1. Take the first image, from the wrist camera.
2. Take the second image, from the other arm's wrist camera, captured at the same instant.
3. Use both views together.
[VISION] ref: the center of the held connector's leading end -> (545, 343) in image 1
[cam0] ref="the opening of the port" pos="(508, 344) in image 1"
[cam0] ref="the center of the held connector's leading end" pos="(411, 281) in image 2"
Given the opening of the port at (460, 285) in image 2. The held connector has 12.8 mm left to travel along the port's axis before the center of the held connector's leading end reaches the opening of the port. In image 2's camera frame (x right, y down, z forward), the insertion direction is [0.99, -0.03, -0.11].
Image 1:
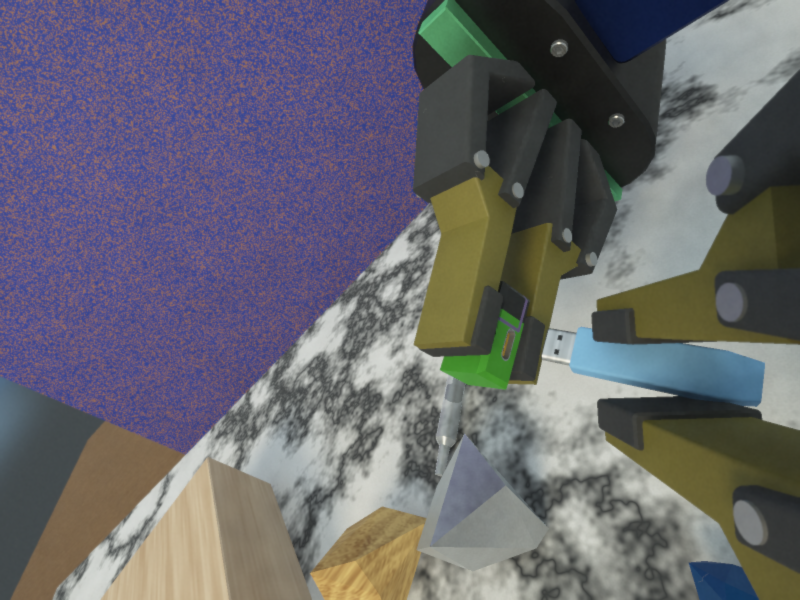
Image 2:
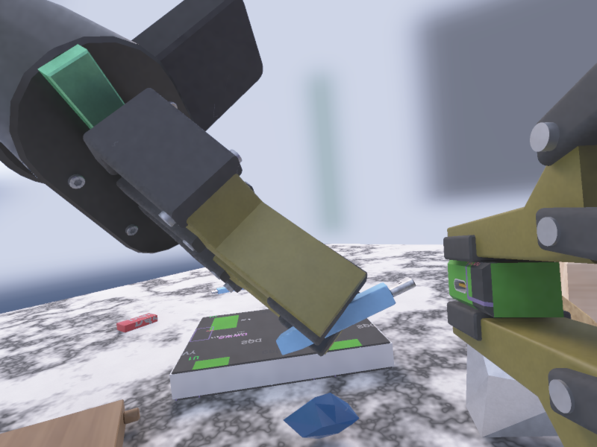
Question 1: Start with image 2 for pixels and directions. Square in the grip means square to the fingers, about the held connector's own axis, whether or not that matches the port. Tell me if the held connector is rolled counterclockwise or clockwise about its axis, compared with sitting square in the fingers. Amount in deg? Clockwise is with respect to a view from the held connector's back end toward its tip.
clockwise, 22°
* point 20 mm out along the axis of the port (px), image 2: (386, 286)
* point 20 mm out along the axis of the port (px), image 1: (574, 345)
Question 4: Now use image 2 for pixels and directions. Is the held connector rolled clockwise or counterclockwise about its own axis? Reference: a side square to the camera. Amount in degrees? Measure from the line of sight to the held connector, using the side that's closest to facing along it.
clockwise, 9°
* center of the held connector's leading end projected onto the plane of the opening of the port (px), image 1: (505, 343)
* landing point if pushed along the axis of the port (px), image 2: (459, 280)
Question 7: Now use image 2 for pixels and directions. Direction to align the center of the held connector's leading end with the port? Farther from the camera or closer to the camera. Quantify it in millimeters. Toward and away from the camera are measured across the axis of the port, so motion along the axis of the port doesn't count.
0 mm
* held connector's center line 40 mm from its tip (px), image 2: (286, 341)
